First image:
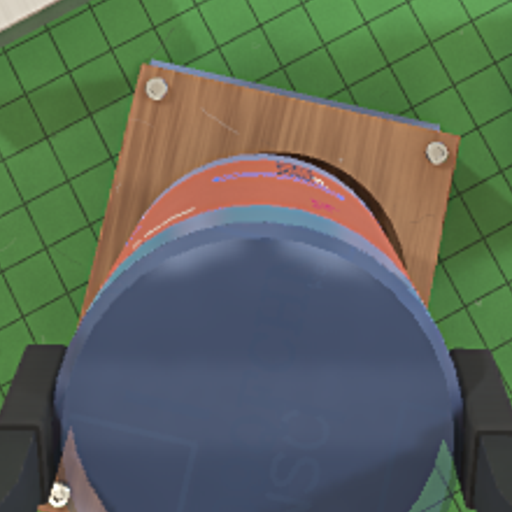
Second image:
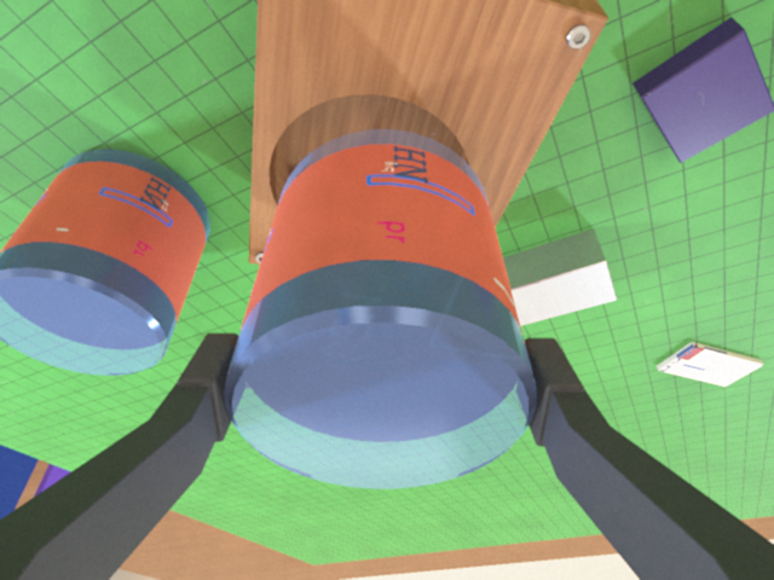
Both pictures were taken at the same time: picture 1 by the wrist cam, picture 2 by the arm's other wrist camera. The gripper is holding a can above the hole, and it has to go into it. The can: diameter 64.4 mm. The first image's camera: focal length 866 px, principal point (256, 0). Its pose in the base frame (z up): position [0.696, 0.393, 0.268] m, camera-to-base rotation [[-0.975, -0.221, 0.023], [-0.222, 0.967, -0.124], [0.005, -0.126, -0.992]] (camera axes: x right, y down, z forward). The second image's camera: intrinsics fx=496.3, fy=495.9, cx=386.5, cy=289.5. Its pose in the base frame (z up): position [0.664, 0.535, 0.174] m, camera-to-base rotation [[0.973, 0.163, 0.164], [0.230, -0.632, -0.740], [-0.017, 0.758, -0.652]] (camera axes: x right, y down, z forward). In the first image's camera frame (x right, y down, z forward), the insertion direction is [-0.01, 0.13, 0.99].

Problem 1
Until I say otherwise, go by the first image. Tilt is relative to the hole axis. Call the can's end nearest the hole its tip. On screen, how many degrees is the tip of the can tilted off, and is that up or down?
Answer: 6°, up

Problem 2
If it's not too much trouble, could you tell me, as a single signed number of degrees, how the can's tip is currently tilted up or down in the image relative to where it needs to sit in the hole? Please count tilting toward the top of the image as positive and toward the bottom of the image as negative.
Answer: +6°

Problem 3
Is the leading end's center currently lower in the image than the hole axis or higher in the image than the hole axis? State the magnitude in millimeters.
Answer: 1.6 mm higher

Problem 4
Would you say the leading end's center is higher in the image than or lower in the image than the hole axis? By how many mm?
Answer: 1.6 mm higher

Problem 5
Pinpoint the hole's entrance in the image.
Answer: (277, 283)

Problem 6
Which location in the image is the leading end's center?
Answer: (258, 290)

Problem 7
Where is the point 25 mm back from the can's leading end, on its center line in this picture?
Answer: (258, 328)

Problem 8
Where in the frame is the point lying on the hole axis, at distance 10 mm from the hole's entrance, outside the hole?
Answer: (278, 292)

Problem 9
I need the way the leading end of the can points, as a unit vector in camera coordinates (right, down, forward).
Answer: [0.01, 0.02, 1.00]

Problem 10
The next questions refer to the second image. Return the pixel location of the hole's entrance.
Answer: (370, 189)

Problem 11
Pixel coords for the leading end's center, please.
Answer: (383, 224)

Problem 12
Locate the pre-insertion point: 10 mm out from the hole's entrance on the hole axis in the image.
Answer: (368, 208)

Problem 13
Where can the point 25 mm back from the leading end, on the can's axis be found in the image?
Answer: (382, 278)

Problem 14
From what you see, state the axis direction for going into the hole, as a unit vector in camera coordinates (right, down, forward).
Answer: [0.02, -0.76, 0.65]

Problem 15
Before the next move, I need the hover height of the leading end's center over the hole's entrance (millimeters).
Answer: 15.6

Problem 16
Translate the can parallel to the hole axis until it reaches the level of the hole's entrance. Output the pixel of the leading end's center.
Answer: (384, 193)

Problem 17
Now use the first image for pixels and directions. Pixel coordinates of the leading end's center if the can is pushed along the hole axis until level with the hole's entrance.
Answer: (258, 277)

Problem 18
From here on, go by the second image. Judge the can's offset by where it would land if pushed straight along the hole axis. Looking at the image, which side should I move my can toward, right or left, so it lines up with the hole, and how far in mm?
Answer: Left, 4.9 mm
